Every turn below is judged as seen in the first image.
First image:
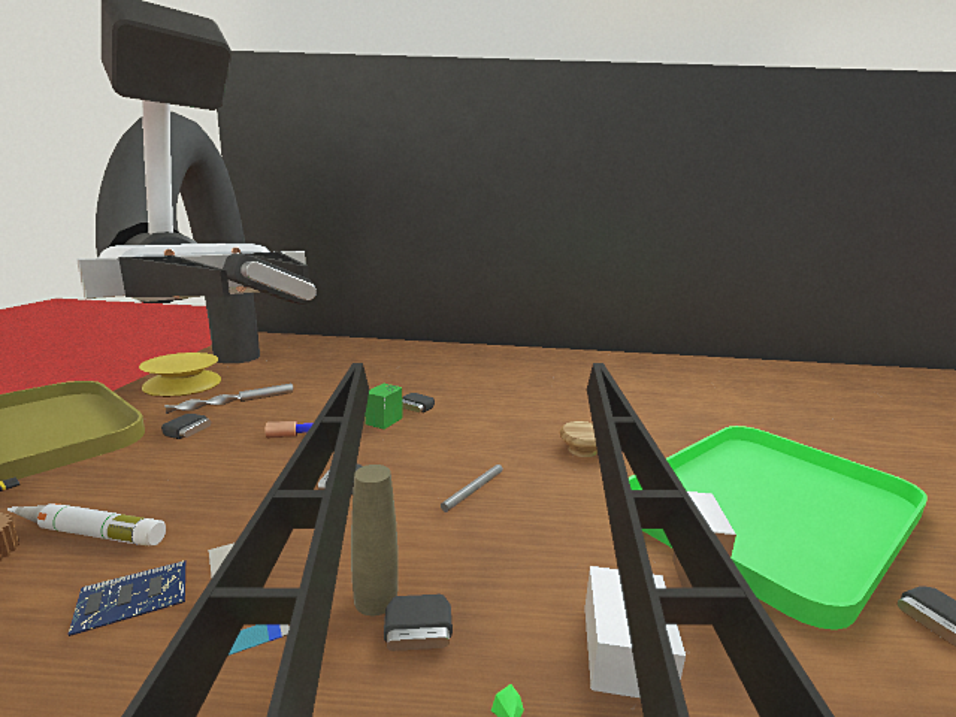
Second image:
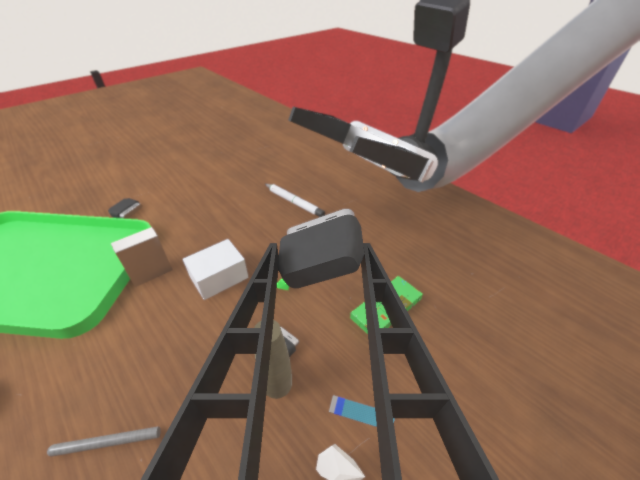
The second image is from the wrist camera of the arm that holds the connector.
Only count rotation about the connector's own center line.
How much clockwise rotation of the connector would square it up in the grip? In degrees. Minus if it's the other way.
-25
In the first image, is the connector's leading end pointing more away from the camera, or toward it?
toward
